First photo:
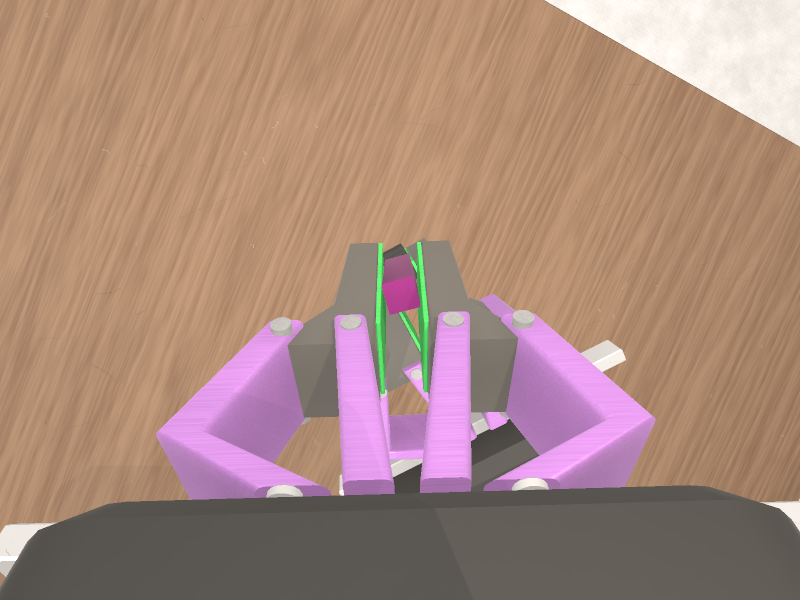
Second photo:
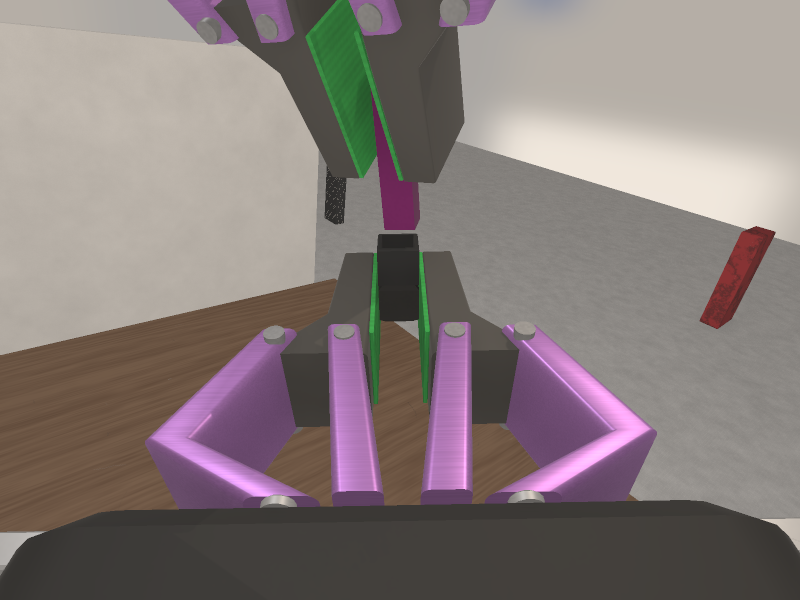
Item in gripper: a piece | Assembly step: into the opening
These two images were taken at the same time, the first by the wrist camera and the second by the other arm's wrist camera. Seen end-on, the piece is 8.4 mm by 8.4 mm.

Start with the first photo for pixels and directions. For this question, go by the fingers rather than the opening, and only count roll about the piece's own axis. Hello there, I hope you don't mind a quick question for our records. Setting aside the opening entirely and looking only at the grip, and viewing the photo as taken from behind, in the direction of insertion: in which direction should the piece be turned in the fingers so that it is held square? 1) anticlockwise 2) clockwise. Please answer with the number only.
2

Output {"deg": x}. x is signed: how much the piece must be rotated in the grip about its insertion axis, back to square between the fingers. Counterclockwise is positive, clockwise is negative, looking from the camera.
{"deg": -13}

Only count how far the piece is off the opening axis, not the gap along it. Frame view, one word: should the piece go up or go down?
down

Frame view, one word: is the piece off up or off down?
up

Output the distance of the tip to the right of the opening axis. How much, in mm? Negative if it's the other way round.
0.7

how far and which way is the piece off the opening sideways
0.7 mm right

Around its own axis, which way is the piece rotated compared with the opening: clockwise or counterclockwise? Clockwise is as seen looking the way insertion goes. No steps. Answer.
clockwise

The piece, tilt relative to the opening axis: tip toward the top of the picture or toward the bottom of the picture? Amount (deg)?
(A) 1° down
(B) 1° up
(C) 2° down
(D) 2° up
D

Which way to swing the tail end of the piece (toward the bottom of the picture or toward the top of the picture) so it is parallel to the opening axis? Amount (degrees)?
2° up

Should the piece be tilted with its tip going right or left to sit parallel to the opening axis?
left

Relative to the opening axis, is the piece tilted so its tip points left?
no

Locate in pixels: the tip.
(400, 268)

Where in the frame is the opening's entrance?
(397, 271)

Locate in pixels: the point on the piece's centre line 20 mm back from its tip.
(400, 280)

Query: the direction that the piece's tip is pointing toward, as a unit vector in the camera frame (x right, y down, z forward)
[0.00, -0.24, 0.97]

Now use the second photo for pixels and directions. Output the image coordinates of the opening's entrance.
(397, 241)

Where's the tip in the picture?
(402, 224)

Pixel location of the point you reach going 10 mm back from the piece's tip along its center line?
(399, 188)

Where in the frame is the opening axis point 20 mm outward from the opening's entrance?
(396, 169)

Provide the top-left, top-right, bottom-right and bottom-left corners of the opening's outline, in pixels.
(382, 235), (413, 234), (414, 247), (381, 248)

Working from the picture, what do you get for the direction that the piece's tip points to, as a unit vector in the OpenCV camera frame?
[0.08, 0.86, 0.51]

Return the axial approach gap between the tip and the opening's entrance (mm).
4.6

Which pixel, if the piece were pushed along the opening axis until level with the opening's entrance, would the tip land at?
(402, 239)

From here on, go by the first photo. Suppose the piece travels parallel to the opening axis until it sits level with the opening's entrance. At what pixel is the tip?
(399, 266)
